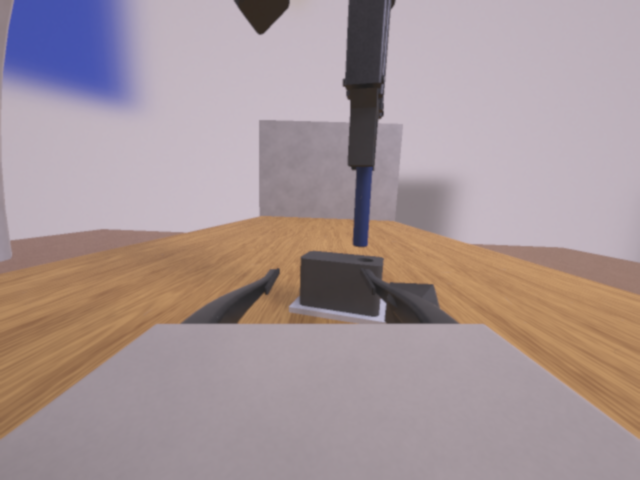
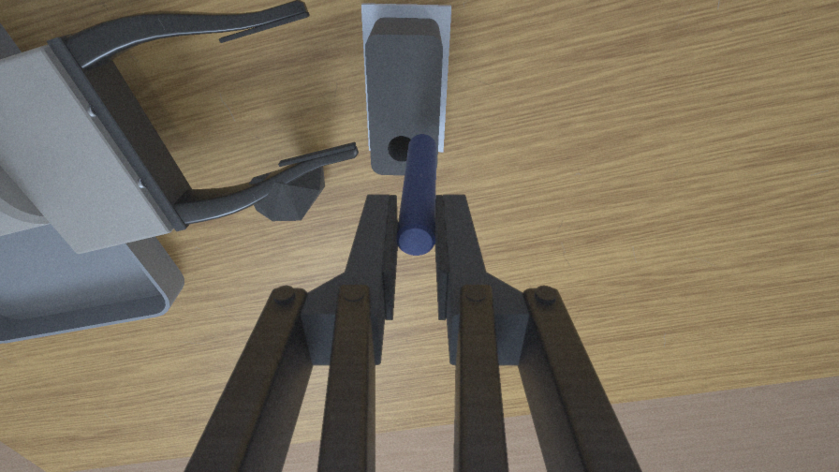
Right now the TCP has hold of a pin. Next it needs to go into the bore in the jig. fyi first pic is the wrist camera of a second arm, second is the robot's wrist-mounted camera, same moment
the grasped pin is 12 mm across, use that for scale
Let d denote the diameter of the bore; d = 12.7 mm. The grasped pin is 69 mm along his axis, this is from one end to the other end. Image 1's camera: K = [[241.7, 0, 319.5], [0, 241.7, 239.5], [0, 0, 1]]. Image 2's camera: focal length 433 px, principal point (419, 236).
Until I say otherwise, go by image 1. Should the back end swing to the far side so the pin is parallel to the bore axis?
Yes
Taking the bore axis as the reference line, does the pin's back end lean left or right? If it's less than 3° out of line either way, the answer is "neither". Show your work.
Tip at (359, 246)
50 mm back along its center line: (363, 180)
If it were straight, that would be at (364, 180)
The difference has a component of 0.4 px left
At about 1.35 px/mm, that's 0.4 / 1.35 = 0.3 mm
Its back end leans asin(0.3 / 50) = 0° that way
So: neither
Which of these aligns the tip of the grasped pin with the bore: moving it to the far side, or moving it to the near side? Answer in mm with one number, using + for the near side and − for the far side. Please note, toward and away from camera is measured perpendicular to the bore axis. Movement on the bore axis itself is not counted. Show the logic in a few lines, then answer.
Image 1: tip at (359, 246), bore at (365, 259)
Image 2: tip at (422, 146), bore at (401, 149)
Let g be the gap along the axis, d the offset away from image 1's camera, and s the offset to the right in image 1
s ≈ -4.6 mm
In image 1 it looks 10.6 mm out along the axis: 0.97 g + 0.23 d = 10.6
In image 2 it looks 8.8 mm across the axis (right is positive): 0.99 d + 0.16 s = 8.8
Solving: g = 8.6 mm, d = 9.6 mm
So: 9.6
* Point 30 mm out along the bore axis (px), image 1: (367, 219)
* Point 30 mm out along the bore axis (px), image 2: (399, 181)
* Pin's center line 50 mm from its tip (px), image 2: (417, 208)
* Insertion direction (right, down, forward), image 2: [0.00, -0.59, 0.81]
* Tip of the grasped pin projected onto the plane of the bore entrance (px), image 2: (422, 138)
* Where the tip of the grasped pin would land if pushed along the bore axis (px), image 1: (359, 256)
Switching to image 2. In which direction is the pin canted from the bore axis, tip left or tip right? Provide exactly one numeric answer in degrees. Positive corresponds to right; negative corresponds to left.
2
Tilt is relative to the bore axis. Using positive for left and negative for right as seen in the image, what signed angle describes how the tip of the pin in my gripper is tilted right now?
-2°
